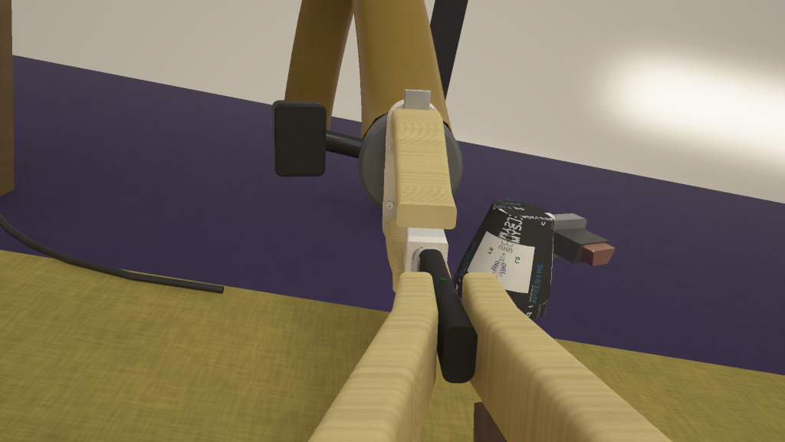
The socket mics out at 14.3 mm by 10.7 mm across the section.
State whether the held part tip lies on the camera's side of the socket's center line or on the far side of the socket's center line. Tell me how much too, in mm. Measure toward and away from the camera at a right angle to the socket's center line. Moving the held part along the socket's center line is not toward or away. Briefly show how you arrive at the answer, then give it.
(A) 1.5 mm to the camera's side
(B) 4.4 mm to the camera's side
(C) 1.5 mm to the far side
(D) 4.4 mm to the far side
Tip at (427, 264), socket at (426, 266)
Gap along the axis ≈ 9.6 mm
Pushed straight in, it lands at (425, 254)
Its miss has a component of 11.9 px towards the camera
Scale that way ≈ 2.7 px/mm
Offset = 11.9 / 2.7 = 4.4 mm
Answer: B
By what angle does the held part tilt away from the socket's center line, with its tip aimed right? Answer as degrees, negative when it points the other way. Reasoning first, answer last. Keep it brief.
Tip at (427, 264)
50 mm back along its center line: (452, 335)
If it were straight, that would be at (439, 335)
The difference has a component of 12.6 px right
At about 4.03 px/mm, that's 12.6 / 4.03 = 3.1 mm
Its back end leans asin(3.1 / 50) = 4° that way, so its tip points left
Answer: -4
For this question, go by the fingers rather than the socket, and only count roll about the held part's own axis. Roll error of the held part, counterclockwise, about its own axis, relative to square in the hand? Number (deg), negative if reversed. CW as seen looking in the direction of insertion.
-2
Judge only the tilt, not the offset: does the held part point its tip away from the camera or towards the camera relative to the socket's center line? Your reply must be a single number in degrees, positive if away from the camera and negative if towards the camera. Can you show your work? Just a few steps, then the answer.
Tip at (427, 264)
50 mm back along its center line: (452, 335)
If it were straight, that would be at (439, 335)
The difference has a component of 2.0 px away from the camera
At about 3.63 px/mm, that's 2.0 / 3.63 = 0.6 mm
Its back end leans asin(0.6 / 50) = 1° that way, so its tip points towards the camera
Answer: -1
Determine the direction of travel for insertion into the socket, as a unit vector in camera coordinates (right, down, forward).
[0.00, -0.28, 0.96]
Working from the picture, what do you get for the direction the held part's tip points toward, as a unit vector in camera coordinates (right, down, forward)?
[-0.07, -0.28, 0.96]
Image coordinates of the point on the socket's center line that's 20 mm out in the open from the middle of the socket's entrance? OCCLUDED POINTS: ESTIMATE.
(430, 289)
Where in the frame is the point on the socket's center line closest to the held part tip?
(428, 276)
